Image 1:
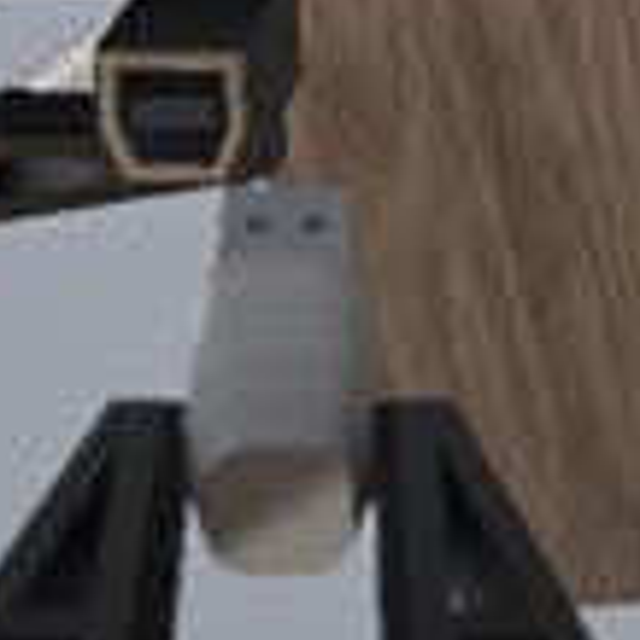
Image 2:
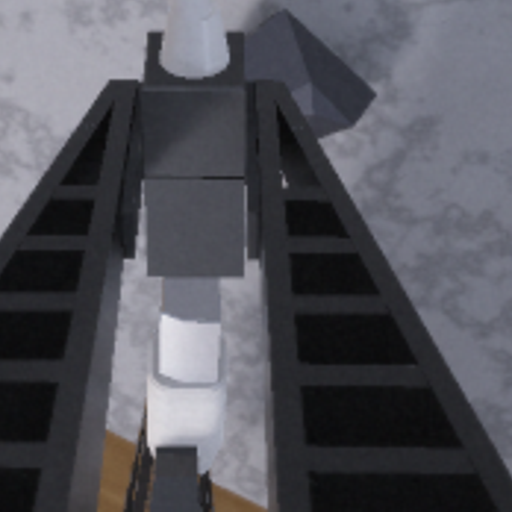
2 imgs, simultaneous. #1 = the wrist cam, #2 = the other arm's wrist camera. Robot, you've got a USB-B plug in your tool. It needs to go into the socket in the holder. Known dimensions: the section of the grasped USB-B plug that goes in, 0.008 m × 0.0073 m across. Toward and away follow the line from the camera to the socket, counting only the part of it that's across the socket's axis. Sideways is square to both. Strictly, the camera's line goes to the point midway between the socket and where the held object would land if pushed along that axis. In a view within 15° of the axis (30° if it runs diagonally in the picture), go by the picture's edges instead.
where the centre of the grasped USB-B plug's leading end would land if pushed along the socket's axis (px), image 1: [328, 135]
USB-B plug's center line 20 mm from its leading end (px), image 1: [282, 393]
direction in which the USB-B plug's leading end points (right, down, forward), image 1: [0.01, -0.29, 0.96]
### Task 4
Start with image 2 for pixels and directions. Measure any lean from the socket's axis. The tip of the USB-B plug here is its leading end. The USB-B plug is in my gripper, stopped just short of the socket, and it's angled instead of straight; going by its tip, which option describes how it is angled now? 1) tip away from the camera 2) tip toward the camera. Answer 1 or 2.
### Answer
2
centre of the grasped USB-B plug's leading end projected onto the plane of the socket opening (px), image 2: [189, 175]
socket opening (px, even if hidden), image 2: [196, 241]
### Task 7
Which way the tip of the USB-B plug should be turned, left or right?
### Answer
It should be turned to the left.
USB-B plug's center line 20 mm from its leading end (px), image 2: [186, 394]
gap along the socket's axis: 18 mm
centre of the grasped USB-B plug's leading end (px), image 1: [287, 237]
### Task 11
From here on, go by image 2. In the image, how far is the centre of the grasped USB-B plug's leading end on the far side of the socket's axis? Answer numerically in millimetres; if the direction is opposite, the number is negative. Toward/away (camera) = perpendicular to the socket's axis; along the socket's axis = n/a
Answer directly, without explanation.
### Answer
+11
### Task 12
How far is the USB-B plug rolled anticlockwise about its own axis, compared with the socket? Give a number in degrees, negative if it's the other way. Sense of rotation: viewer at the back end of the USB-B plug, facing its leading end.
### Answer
-2
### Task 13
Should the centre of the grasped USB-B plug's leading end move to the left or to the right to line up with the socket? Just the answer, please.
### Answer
right
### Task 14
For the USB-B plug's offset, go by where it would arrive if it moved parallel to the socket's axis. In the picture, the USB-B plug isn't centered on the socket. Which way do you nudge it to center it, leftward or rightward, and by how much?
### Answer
Rightward, 1 mm
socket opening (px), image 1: [172, 117]
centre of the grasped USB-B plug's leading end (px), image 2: [190, 293]
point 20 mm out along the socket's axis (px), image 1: [108, 228]
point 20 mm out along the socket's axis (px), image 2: [198, 377]
